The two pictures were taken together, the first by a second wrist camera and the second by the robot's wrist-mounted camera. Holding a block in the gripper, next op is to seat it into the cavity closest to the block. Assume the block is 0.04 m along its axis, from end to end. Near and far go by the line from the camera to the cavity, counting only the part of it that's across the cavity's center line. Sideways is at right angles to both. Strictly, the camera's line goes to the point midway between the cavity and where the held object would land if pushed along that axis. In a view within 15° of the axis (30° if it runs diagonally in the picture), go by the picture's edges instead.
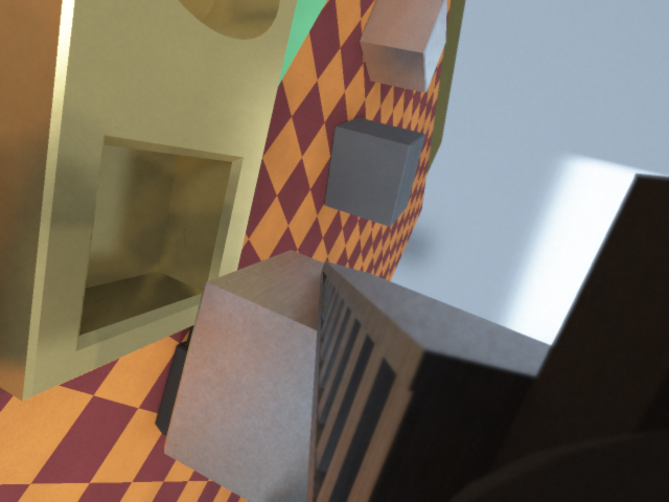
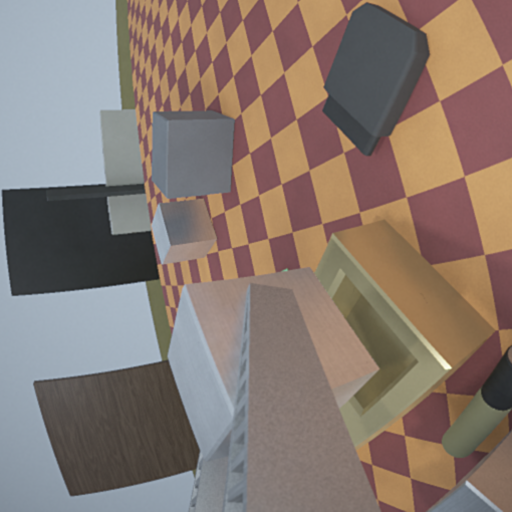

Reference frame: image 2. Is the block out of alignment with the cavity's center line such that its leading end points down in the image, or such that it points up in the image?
down
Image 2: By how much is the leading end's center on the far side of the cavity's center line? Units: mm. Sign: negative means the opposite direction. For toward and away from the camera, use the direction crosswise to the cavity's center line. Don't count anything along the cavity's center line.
-15.7
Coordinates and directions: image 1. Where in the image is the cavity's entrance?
(173, 238)
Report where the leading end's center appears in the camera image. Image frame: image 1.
(234, 335)
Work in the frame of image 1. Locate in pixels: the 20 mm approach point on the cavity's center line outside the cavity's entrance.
(241, 266)
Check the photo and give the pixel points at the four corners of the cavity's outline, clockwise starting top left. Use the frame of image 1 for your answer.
(112, 147), (238, 163), (210, 294), (85, 339)
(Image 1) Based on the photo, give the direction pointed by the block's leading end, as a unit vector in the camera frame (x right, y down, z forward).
[-0.91, -0.35, 0.21]
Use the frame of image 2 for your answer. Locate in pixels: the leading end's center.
(319, 350)
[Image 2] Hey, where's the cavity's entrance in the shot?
(351, 348)
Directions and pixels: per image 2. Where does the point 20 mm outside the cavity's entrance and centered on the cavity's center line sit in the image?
(307, 367)
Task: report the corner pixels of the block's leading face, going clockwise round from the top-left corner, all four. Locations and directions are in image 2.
(312, 269), (378, 367), (323, 420), (276, 335)
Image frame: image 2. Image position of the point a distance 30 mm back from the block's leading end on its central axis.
(226, 374)
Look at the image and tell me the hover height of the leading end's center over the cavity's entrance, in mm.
22.9 mm
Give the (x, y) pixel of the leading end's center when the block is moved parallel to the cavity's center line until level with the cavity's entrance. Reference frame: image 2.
(372, 326)
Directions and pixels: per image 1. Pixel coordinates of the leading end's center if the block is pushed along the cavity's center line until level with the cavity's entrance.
(158, 300)
